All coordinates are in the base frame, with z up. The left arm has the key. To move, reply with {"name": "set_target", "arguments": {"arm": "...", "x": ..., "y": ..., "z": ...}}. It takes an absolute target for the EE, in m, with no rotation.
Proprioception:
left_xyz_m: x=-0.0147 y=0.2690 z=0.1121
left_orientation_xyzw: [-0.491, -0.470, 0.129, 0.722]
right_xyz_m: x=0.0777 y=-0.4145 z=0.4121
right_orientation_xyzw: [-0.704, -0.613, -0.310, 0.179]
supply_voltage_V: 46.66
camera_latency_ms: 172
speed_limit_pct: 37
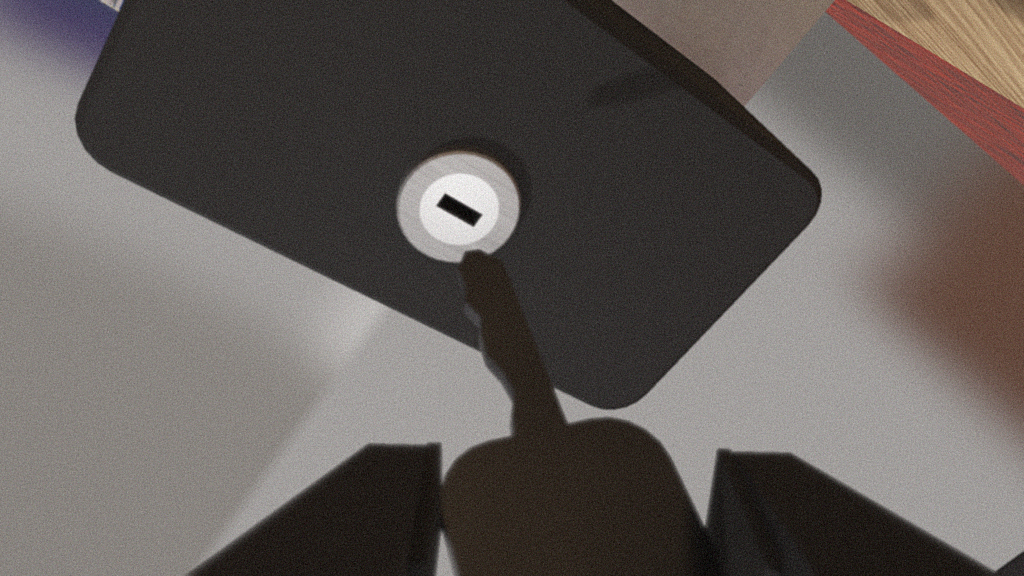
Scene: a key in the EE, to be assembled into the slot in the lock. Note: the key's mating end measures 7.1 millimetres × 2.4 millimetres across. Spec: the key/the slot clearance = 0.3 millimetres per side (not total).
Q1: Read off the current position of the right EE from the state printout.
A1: x=0.0777 y=-0.4145 z=0.4121
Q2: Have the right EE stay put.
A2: {"name": "set_target", "arguments": {"arm": "right", "x": 0.0777, "y": -0.4145, "z": 0.4121}}
